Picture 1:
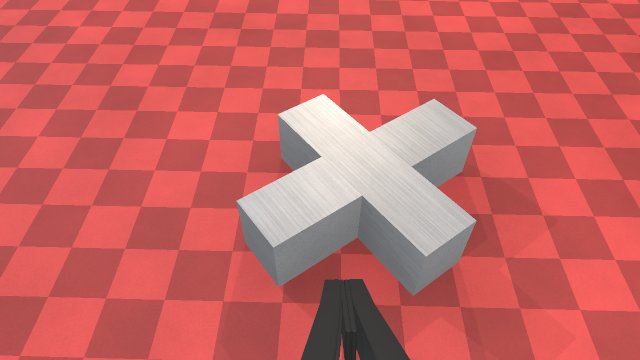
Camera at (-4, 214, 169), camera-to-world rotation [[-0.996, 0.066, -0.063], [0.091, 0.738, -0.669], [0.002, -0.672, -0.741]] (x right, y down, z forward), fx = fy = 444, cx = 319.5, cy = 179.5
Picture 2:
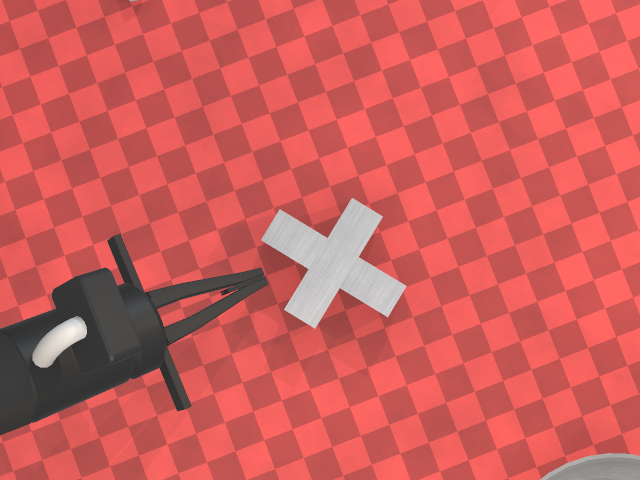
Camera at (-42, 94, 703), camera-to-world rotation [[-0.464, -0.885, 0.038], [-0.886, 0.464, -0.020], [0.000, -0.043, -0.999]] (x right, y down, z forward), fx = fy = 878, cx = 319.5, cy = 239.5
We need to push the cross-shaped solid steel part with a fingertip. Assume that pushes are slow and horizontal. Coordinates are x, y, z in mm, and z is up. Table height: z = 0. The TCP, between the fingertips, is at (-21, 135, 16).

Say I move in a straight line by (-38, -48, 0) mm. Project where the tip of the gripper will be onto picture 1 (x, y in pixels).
(413, 192)

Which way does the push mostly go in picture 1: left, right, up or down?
up

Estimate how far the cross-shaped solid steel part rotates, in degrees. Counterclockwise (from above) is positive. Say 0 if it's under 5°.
31

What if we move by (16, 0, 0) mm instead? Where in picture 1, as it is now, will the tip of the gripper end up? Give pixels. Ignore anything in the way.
(302, 297)
